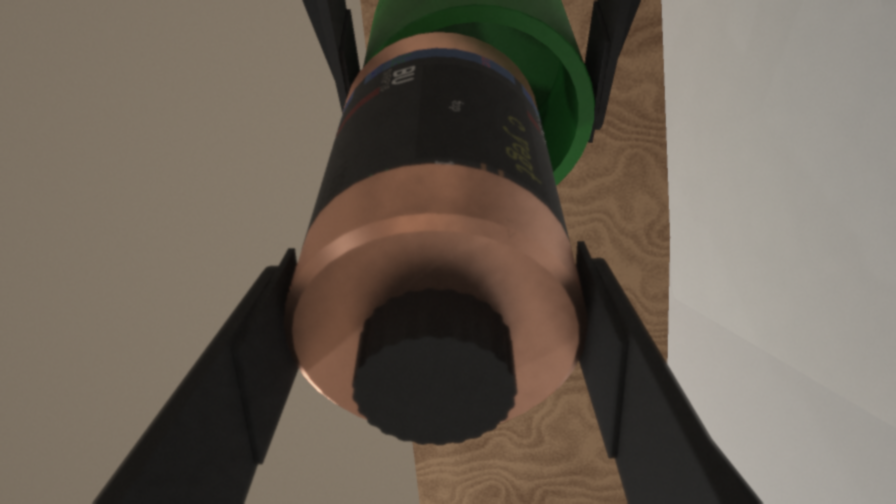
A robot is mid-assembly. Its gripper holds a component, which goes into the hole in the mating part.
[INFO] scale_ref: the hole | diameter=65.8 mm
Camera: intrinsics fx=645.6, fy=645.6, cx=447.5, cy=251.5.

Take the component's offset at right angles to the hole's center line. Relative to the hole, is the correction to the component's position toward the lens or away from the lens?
Away from the lens
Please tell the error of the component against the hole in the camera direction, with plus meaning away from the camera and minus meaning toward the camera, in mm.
-4.9 mm
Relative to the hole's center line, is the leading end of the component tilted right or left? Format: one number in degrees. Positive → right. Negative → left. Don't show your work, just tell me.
0
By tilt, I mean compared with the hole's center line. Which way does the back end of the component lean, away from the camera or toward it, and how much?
Toward the camera, 4 degrees.
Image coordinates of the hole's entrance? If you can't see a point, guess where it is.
[474, 124]
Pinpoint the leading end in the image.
[441, 125]
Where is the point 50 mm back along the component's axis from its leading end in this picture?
[438, 220]
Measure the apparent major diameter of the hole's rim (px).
208 px
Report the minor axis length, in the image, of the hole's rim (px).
183 px
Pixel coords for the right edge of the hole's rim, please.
[578, 120]
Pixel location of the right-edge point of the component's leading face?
[530, 123]
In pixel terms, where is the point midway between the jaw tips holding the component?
[437, 293]
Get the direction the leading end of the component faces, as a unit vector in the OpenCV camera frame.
[0.00, -0.61, 0.79]
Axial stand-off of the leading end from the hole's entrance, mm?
9.0 mm
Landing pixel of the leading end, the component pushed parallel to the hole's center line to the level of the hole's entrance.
[441, 111]
